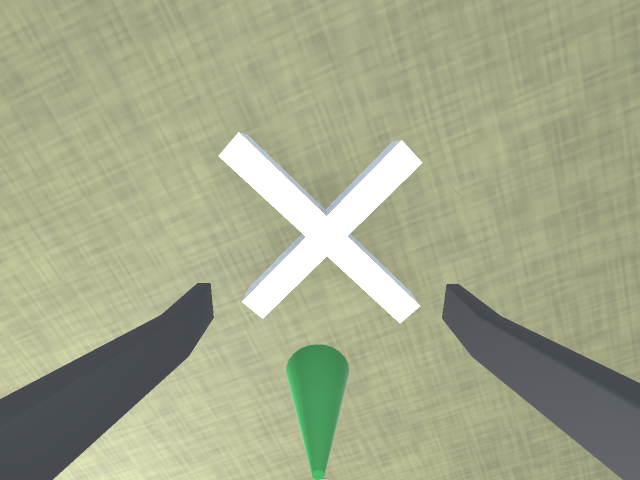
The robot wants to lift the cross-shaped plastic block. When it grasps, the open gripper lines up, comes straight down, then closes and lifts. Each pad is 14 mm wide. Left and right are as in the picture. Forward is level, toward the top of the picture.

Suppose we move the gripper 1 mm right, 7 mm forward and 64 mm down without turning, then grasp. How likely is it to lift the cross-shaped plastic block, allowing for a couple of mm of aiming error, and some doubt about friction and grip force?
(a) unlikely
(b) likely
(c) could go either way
c

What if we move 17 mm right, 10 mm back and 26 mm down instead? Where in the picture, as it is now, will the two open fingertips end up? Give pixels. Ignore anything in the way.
(271, 294) and (455, 294)

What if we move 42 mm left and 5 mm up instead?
(83, 308) and (329, 309)

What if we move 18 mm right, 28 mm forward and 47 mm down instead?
(275, 203) and (447, 205)

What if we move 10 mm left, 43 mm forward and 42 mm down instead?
(211, 171) and (394, 173)

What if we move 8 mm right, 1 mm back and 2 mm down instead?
(237, 301) and (463, 302)

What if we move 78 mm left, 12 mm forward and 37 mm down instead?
(66, 241) and (248, 242)

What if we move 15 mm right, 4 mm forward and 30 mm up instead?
(229, 340) and (546, 341)

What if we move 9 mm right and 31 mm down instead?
(254, 269) and (435, 270)
